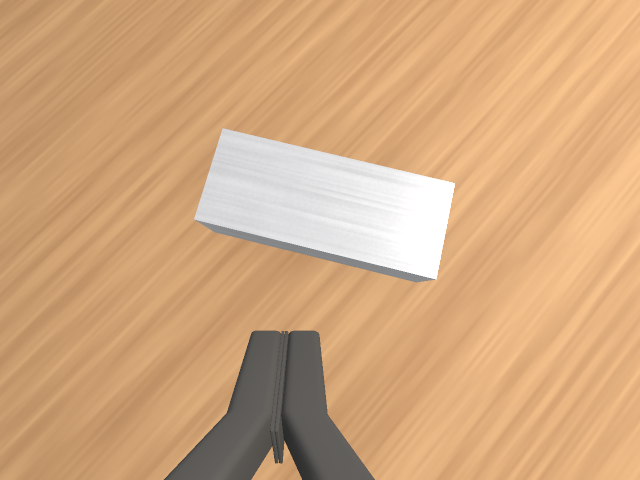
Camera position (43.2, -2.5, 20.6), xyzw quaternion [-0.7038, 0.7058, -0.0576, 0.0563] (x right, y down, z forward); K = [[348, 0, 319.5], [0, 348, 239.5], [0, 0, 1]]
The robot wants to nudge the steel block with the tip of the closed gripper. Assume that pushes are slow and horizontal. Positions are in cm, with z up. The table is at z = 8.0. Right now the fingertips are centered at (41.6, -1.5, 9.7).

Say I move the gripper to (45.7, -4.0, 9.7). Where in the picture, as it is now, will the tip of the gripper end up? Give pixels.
(365, 215)

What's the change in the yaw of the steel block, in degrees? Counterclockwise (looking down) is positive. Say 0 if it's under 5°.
22
